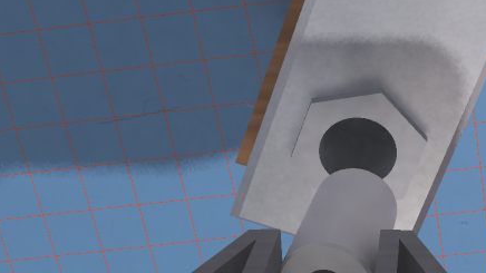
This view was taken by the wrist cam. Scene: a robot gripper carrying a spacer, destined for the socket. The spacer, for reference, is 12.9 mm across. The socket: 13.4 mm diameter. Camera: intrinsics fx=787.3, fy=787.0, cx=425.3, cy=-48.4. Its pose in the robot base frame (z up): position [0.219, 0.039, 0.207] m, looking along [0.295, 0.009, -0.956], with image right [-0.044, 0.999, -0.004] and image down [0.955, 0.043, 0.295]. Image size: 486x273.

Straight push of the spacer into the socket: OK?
No. Tilt the spacer's tail end 6 deg right and 7 deg away from the camera, pivoting on its tip. Shift the spacer 0.9 mm left. Then push it straight in.
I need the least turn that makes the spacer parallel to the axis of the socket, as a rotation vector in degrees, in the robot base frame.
[-5, 7, 0]
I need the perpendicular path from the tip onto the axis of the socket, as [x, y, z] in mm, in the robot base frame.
[-0.4, -0.9, 0.0]
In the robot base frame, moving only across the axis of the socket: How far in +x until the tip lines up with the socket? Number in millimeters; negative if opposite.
-0.4
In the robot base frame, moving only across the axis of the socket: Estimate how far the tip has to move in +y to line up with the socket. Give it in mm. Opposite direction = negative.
-0.9
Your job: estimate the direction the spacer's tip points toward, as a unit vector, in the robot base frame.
[0.13, 0.09, -0.99]
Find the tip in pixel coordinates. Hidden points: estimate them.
x=355, y=208
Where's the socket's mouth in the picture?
x=357, y=152
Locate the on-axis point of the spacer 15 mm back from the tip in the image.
x=335, y=262
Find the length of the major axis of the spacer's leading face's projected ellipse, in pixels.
84 px
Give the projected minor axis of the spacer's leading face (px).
77 px
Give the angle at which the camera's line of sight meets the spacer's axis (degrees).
29 deg
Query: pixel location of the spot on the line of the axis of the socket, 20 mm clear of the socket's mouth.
x=346, y=225
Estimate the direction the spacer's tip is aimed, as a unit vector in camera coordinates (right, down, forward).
[0.09, -0.17, 0.98]
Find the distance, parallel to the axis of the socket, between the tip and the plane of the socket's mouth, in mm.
15.1 mm
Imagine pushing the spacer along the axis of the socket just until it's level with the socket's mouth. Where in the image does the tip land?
x=363, y=154
